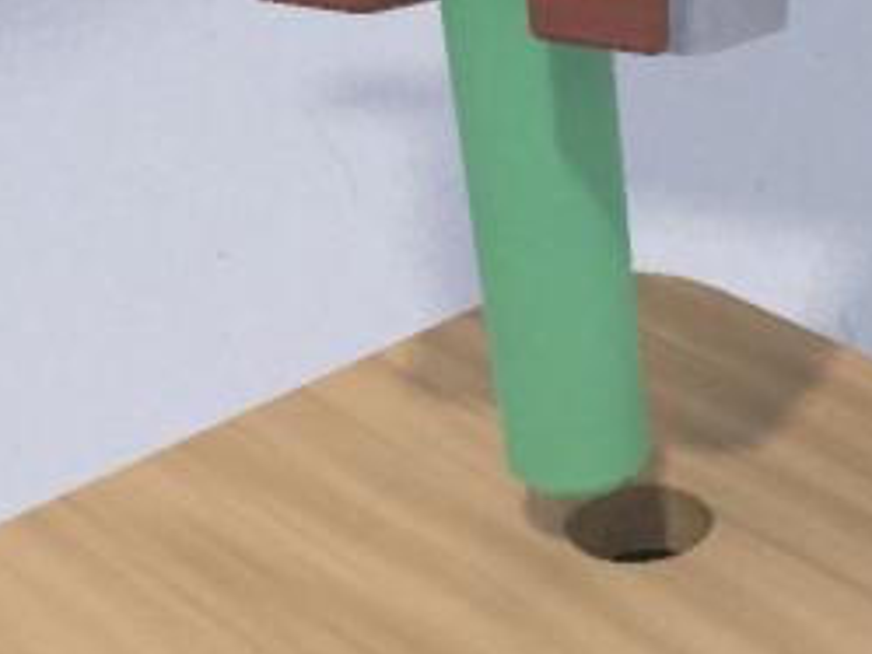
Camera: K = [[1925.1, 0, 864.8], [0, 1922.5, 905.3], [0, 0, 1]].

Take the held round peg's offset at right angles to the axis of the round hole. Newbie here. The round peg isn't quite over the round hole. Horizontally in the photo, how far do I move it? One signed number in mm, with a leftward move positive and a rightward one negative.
-4 mm

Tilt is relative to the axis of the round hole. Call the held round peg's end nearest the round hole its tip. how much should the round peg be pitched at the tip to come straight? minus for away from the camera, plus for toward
-2°

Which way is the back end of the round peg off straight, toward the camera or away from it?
Away from the camera, by 2°.

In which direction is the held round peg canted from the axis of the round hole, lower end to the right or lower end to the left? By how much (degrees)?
Left, 1 deg

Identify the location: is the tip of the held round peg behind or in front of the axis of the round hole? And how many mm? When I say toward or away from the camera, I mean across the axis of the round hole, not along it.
In front, 1 mm

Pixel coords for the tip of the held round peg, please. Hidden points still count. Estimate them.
x=579, y=473

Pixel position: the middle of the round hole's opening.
x=640, y=519

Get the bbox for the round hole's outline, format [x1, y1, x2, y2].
[568, 481, 711, 560]

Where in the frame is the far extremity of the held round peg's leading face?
x=577, y=449

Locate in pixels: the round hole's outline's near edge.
x=646, y=560

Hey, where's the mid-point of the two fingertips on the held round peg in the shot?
x=517, y=9

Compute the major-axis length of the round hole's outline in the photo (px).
144 px

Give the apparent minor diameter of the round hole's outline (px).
79 px

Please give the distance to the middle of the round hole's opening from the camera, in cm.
16.5 cm

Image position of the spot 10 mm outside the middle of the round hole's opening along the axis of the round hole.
x=627, y=413

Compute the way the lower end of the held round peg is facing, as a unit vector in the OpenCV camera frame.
[0.00, 0.74, 0.68]

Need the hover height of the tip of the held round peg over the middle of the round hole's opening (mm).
5 mm

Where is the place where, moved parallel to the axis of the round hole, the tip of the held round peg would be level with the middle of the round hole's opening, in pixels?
x=587, y=529

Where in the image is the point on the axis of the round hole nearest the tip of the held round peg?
x=633, y=463
